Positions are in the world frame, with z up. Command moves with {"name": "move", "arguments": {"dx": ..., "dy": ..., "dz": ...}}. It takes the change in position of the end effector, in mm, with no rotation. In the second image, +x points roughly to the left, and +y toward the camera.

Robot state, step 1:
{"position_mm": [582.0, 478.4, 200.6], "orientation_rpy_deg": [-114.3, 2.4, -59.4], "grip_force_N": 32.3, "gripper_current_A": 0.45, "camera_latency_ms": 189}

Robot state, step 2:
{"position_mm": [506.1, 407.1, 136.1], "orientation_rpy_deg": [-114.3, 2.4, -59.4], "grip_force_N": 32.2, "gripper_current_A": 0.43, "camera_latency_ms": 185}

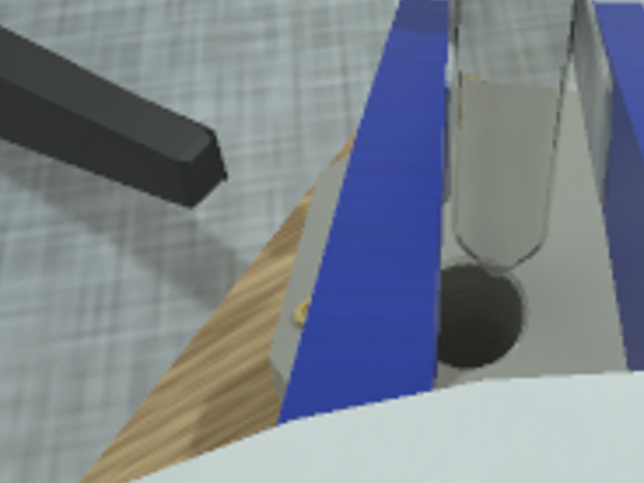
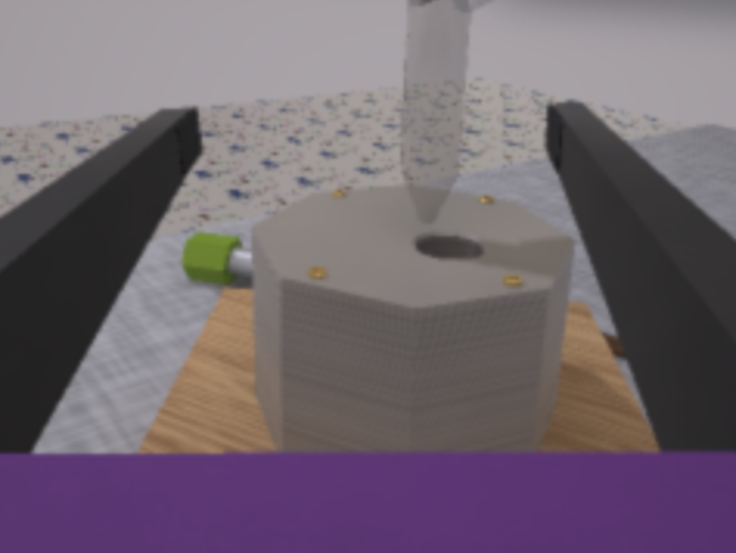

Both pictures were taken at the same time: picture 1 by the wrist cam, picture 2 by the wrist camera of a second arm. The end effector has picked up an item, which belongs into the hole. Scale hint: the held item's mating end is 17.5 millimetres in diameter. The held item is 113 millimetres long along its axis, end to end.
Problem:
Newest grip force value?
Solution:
32.2 N
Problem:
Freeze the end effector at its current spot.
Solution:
{"name": "move", "arguments": {"dx": 0.0, "dy": 0.0, "dz": 0.0}}
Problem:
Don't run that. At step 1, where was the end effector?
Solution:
[582.0, 478.4, 200.6]
